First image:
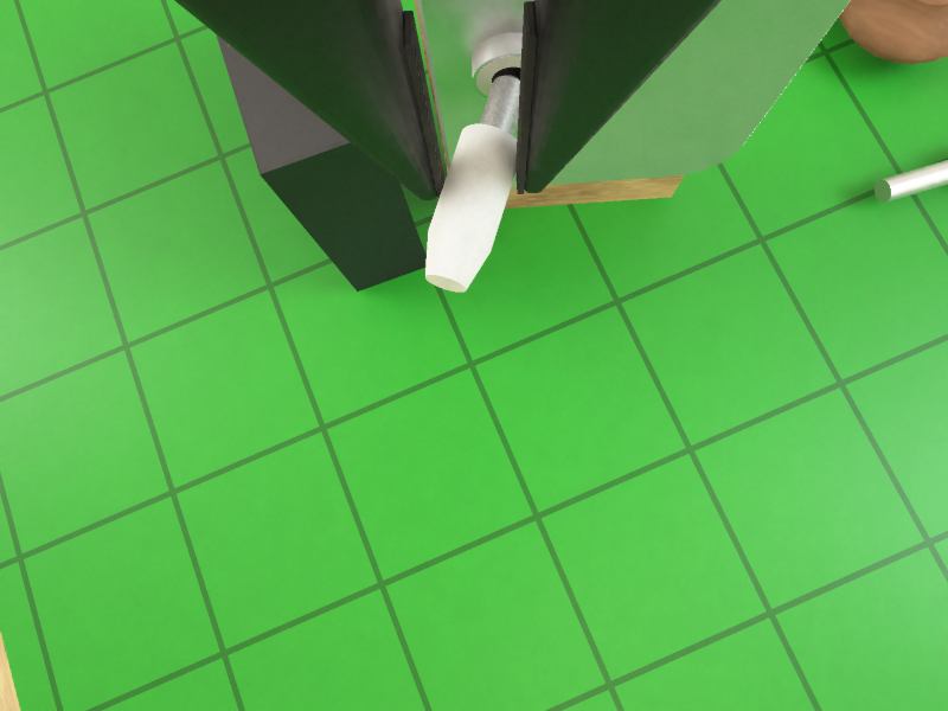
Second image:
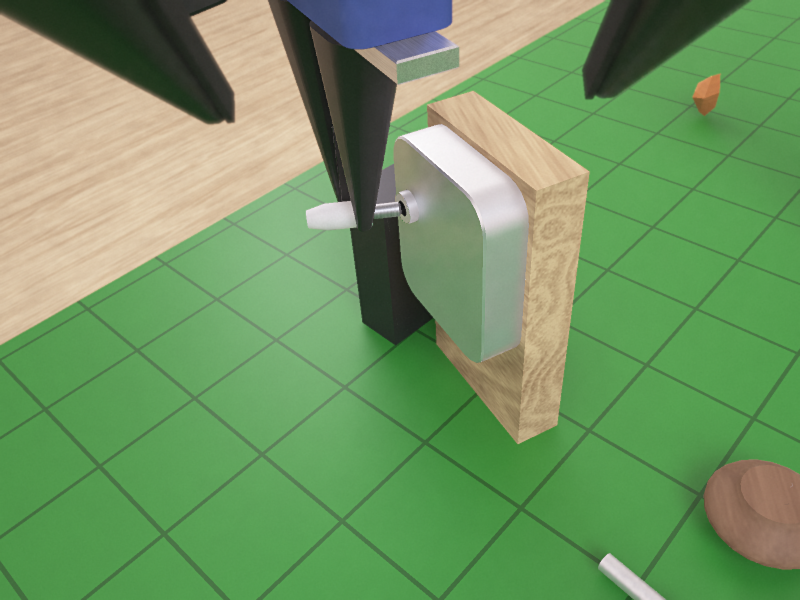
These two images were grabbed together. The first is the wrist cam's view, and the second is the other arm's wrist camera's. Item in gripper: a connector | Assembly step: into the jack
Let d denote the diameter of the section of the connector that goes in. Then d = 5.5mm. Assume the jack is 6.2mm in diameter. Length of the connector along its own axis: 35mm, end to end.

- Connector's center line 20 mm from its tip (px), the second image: [347, 214]
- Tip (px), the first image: [511, 83]
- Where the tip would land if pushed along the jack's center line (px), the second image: [402, 208]
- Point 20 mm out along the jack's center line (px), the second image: [354, 225]
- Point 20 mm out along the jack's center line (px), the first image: [518, 195]
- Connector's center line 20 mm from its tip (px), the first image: [474, 194]
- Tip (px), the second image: [400, 208]
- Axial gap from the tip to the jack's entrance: 0.8 mm
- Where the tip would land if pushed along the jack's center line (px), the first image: [510, 78]
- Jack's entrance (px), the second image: [402, 208]
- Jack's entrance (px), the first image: [510, 79]
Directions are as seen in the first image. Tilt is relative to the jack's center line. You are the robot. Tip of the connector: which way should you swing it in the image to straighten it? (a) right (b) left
b
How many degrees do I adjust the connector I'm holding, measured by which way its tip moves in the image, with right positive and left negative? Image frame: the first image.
-20°
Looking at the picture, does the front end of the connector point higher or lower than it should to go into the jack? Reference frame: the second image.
lower
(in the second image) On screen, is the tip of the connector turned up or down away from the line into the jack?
down
